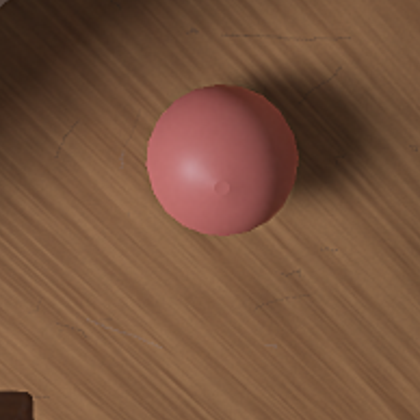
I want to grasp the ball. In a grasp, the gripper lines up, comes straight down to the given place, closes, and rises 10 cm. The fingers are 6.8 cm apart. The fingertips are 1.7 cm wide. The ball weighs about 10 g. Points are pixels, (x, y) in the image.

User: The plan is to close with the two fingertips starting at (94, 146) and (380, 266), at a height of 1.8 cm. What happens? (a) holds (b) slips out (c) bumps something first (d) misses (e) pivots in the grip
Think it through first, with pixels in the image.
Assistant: Way in: clear.
The fingers overlap it by 1.5 cm from their tips.
Width at the pads: 3.1 cm
Once gripped, the pads press on it about 10° from head-on.
Weight: about 10 g
Center of mass: (222, 159), 0.7 cm horizontally from the middle of where it's gripped
The pads can hold that.
Answer: a
